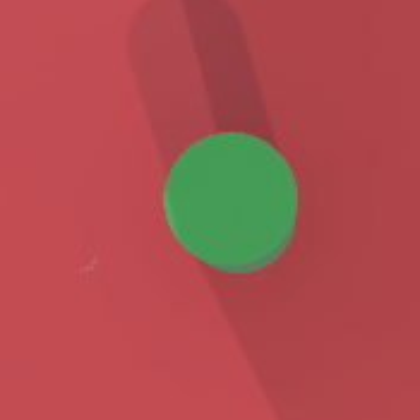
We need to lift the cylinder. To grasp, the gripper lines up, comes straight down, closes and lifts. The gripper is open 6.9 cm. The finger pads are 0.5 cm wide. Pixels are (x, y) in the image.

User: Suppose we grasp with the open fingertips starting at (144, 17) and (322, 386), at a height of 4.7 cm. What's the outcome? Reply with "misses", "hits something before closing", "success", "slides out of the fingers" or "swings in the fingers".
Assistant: success
